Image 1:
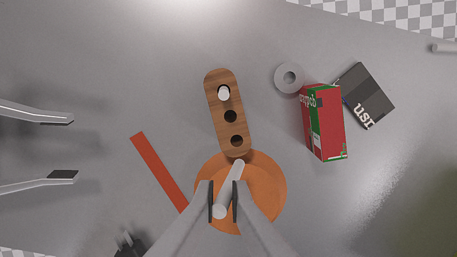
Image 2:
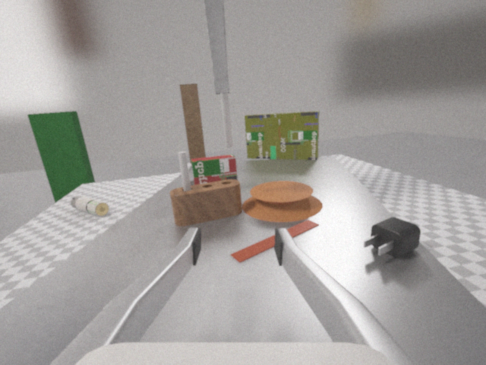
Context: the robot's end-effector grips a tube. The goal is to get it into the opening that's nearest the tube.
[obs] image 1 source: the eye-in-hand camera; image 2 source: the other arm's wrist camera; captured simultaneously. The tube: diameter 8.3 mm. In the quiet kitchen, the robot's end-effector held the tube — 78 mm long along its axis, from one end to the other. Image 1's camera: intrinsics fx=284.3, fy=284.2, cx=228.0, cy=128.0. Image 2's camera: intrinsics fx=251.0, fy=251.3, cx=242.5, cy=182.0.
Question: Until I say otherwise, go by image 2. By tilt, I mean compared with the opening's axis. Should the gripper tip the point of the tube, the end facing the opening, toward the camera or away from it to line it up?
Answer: Toward the camera

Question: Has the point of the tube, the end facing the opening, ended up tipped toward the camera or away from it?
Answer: Away from it

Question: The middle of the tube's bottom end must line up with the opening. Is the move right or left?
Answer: left

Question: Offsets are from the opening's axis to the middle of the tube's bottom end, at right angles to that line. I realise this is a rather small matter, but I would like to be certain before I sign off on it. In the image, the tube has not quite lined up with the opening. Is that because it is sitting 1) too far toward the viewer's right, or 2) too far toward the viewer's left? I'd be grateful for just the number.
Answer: 1
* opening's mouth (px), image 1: [236, 140]
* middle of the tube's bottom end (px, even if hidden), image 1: [239, 163]
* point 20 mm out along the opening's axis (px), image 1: [237, 146]
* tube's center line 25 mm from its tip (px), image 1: [234, 175]
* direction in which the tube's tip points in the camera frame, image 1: [0.17, -0.19, 0.97]
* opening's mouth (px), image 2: [226, 182]
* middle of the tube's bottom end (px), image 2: [229, 146]
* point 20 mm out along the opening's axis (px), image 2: [225, 166]
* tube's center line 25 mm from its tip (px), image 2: [227, 124]
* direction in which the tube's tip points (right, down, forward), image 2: [0.07, 0.88, 0.47]
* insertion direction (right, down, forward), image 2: [0.07, 0.95, 0.30]
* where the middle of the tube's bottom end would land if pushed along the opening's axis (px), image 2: [232, 182]
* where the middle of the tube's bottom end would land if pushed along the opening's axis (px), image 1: [237, 148]

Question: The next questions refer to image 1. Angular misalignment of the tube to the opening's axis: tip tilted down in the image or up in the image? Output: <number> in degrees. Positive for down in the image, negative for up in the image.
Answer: 1
